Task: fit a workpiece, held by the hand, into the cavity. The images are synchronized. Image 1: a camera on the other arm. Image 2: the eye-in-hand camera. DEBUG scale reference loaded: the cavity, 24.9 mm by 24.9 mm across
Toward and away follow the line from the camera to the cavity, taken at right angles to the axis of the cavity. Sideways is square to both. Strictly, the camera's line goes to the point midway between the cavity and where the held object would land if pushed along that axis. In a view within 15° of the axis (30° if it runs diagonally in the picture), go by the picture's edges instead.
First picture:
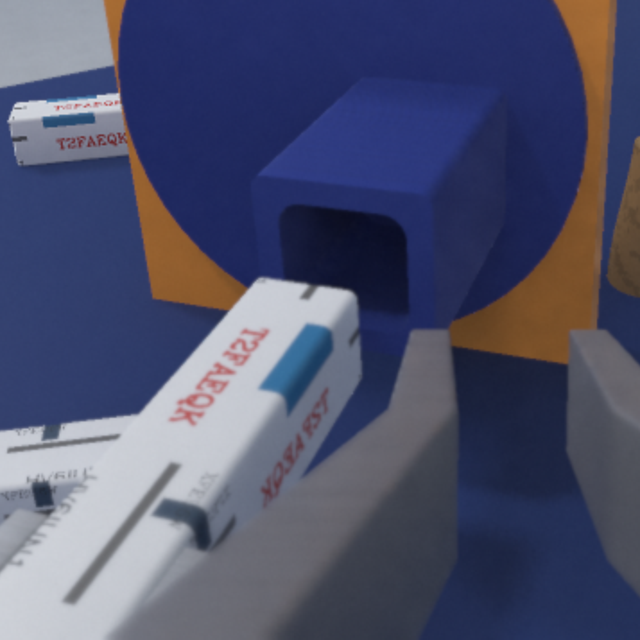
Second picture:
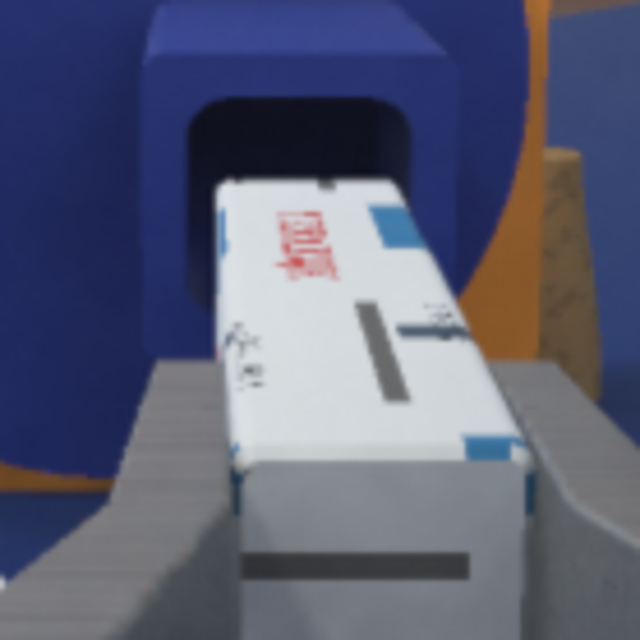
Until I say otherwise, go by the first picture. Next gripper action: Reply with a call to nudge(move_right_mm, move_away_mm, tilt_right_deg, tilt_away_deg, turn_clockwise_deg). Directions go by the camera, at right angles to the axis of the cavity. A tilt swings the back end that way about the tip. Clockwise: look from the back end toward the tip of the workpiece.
nudge(-1.5, -2.2, 0, 0, 0)
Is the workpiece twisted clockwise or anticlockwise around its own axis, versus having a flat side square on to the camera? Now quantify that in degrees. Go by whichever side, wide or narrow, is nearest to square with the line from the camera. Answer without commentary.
Anticlockwise, 34 deg
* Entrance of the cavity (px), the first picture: (344, 269)
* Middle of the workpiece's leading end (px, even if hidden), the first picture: (310, 328)
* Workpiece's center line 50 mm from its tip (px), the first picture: (161, 532)
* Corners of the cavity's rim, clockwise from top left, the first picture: (276, 201), (406, 217), (410, 336), (287, 317)
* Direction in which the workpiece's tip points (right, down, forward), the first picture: [0.30, -0.44, 0.84]
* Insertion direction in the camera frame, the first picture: [0.30, -0.44, 0.85]
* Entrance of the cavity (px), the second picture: (298, 209)
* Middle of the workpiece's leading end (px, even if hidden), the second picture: (306, 268)
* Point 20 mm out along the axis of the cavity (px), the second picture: (309, 251)
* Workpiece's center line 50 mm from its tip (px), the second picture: (344, 432)
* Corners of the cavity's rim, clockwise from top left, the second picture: (185, 97), (413, 97), (409, 318), (185, 318)
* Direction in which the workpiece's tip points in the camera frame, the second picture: [0.00, -0.19, 0.98]
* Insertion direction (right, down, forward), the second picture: [0.00, -0.18, 0.98]
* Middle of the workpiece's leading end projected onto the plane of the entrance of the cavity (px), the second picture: (298, 232)
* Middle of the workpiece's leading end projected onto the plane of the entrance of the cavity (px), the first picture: (345, 281)
